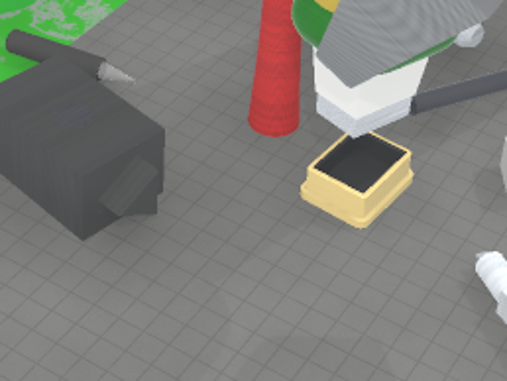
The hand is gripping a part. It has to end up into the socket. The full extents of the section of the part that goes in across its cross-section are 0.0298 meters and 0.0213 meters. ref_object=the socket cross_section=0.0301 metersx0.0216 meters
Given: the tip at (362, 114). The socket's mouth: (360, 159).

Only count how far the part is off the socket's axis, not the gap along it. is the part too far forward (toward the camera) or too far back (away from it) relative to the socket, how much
too far back, 5.5 mm
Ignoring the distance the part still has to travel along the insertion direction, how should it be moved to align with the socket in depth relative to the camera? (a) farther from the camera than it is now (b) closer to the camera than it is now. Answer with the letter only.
b
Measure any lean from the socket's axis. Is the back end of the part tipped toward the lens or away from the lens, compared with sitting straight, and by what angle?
Away from the lens, 5°
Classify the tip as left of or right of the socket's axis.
left
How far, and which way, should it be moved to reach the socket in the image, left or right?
1.5 mm right
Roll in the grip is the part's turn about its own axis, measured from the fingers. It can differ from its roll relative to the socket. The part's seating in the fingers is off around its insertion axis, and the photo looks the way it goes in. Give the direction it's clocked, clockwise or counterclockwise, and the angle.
clockwise, 20°
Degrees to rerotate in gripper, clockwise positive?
-20°
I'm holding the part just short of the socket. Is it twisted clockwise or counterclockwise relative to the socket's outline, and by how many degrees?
Clockwise, 14 degrees.
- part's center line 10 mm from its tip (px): (365, 92)
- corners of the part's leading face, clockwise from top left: (317, 112), (369, 91), (406, 115), (353, 138)
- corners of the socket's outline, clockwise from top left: (315, 166), (358, 129), (403, 152), (362, 191)
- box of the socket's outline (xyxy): [315, 129, 403, 191]
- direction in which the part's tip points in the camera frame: [-0.09, 0.89, 0.45]
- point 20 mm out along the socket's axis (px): (365, 119)
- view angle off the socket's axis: 50°
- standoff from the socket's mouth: 17.9 mm
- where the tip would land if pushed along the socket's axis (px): (357, 149)
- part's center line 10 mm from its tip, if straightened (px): (364, 93)
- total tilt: 5°
